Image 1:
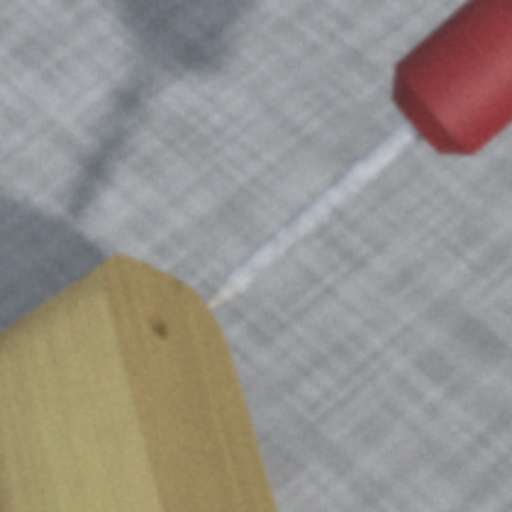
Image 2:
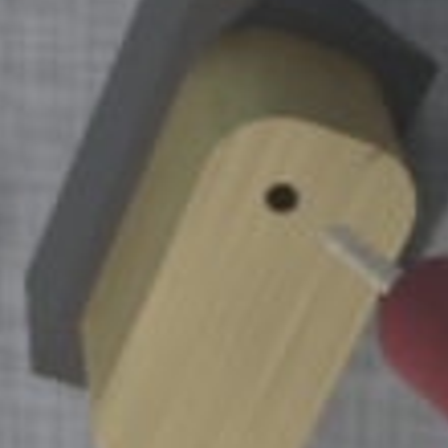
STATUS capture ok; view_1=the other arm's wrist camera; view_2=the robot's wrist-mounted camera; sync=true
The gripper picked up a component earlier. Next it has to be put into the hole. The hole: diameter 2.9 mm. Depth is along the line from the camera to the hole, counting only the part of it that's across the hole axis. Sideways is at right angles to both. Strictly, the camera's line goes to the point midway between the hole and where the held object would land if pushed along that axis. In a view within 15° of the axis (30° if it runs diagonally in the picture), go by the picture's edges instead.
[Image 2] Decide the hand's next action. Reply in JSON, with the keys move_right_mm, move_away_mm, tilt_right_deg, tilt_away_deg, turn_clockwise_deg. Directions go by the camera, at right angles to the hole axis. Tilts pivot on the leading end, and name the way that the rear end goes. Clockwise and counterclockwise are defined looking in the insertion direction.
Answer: {"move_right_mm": -2.8, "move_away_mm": -1.2, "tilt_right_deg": -14, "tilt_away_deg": 8, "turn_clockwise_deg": 0}
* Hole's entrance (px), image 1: x=157, y=324
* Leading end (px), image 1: x=208, y=307
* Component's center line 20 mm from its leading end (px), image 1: x=383, y=154
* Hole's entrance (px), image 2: x=282, y=198
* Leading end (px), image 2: x=324, y=224
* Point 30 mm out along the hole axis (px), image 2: x=328, y=390
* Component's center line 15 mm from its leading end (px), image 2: x=390, y=279
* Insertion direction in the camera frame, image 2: [-0.22, -0.57, 0.80]
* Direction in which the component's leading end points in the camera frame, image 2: [-0.43, -0.38, 0.82]
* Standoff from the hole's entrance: 3.7 mm
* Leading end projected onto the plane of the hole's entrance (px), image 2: x=319, y=203
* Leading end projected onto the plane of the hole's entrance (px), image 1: x=176, y=327
